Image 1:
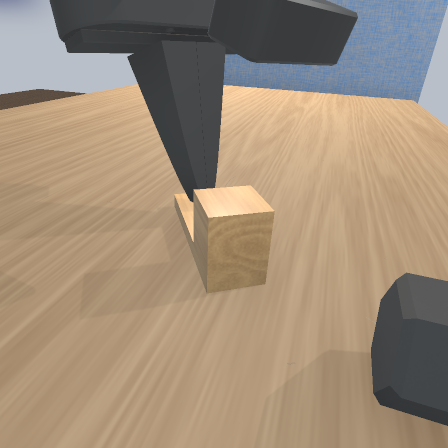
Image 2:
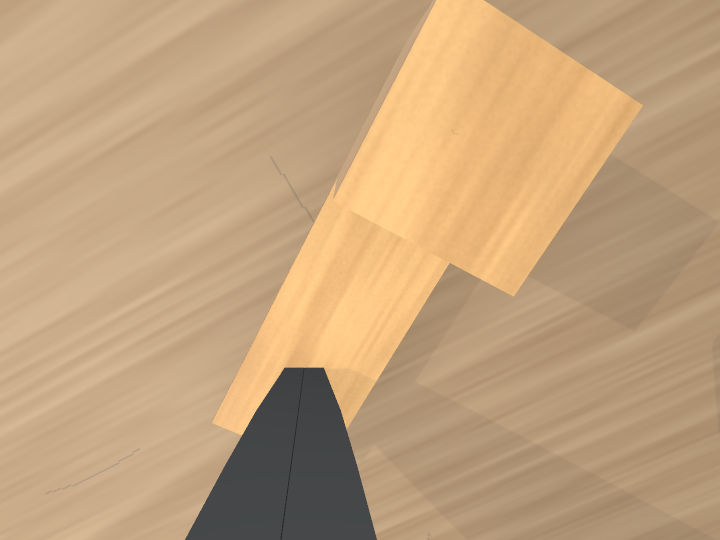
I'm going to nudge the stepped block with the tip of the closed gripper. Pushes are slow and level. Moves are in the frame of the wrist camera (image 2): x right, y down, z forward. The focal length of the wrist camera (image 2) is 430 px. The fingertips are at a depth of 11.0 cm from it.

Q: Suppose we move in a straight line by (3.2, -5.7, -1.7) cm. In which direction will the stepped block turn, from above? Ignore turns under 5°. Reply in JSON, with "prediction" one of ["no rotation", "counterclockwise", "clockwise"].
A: {"prediction": "no rotation"}

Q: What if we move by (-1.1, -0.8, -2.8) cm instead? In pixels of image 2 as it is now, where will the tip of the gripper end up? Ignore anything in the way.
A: (229, 383)
